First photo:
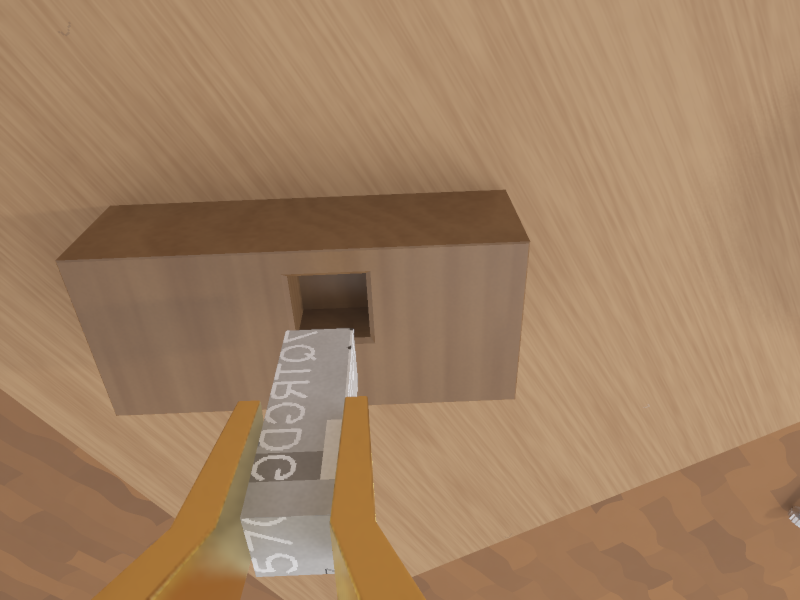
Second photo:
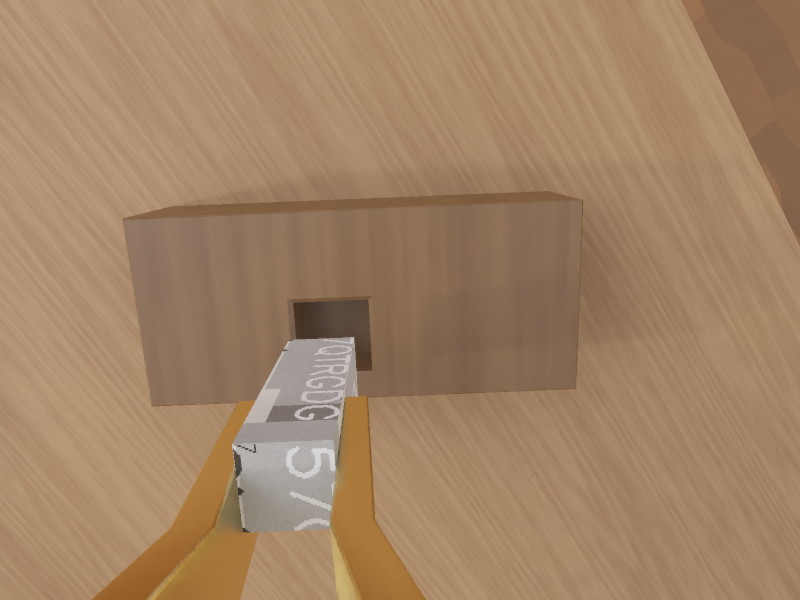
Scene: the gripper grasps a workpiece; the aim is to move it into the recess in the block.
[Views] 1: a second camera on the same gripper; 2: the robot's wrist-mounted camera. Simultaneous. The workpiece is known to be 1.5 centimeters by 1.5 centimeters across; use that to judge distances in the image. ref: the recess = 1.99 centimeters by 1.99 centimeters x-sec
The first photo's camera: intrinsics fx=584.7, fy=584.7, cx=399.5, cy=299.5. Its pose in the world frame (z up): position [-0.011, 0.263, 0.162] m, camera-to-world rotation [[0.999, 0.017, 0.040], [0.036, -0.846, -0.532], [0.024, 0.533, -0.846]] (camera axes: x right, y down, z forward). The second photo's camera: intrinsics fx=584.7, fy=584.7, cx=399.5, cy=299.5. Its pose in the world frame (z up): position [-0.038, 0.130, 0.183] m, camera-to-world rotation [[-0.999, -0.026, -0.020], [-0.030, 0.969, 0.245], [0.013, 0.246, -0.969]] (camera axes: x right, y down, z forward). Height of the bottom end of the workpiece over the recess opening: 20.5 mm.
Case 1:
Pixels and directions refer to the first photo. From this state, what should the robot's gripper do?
It's lined up and straight, so slide it straight in.
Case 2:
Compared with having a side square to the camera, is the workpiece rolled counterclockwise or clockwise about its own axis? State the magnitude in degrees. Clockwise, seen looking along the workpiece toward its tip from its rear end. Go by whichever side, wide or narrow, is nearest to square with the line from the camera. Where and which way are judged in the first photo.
12° counterclockwise
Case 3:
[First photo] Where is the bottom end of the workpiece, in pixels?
(323, 355)
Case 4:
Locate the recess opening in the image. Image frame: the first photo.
(329, 310)
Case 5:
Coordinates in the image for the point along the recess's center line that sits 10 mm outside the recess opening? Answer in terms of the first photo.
(326, 332)
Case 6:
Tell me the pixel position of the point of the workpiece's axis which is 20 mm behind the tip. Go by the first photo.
(314, 417)
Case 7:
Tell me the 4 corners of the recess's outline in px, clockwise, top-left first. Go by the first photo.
(286, 278), (365, 275), (370, 339), (296, 342)
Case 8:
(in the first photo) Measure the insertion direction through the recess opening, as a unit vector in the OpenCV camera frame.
[-0.02, -0.53, 0.85]
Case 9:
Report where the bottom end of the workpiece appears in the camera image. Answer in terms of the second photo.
(324, 369)
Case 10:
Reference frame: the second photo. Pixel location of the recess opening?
(332, 338)
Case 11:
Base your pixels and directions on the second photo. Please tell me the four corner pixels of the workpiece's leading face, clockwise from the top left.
(288, 339), (354, 337), (358, 397), (294, 400)
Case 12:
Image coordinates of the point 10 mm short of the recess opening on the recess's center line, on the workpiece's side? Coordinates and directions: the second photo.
(328, 350)
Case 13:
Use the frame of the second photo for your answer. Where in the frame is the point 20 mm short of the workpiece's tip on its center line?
(312, 405)
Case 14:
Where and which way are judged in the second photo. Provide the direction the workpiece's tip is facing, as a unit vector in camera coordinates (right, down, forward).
[-0.01, -0.25, 0.97]
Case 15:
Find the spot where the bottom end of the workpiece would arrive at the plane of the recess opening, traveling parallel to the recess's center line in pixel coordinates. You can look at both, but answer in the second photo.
(332, 341)
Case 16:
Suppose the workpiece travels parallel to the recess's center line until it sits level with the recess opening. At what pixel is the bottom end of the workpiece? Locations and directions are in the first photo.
(329, 307)
